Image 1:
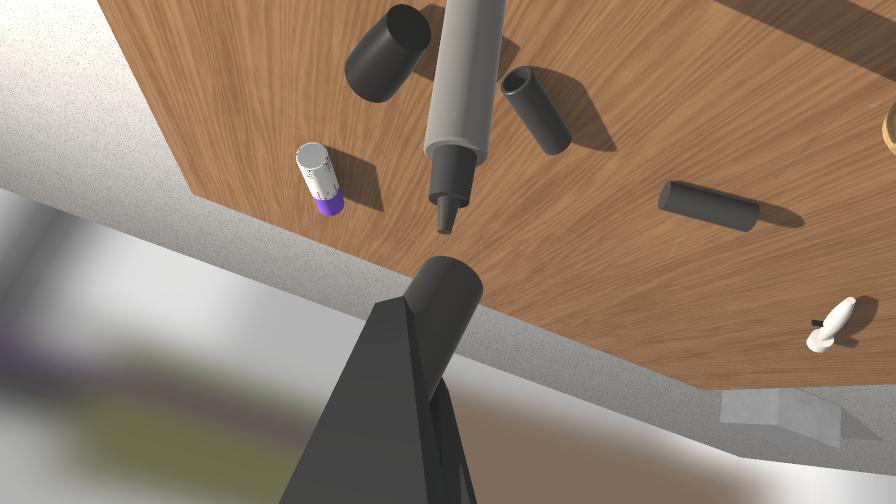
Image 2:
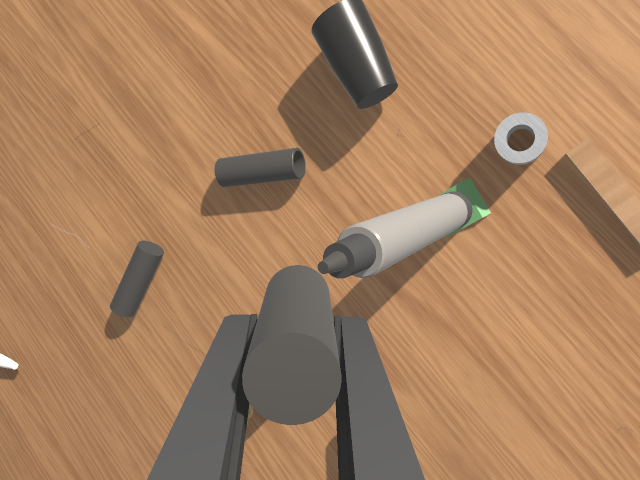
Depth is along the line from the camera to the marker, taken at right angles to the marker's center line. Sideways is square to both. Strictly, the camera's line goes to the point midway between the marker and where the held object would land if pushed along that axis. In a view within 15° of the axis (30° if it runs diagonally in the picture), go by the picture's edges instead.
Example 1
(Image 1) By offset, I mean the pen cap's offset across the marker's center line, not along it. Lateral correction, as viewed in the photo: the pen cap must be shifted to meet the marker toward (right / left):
Left

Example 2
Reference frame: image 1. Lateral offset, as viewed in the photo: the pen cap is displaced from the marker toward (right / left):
Right

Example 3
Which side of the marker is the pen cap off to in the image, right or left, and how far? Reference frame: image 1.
Right, 3.3 mm

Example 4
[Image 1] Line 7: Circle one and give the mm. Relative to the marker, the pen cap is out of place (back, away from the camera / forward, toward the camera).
Forward, toward the camera, 2.3 mm

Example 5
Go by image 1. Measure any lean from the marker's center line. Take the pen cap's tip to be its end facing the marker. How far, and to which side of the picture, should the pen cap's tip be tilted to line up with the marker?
17° to the left

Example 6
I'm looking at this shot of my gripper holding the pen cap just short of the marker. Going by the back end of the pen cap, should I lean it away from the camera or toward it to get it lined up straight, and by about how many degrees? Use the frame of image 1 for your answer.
Away from the camera, 28°

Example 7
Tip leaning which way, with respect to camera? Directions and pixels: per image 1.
Away from the camera.

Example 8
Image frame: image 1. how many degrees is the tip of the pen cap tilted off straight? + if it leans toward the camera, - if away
-28°
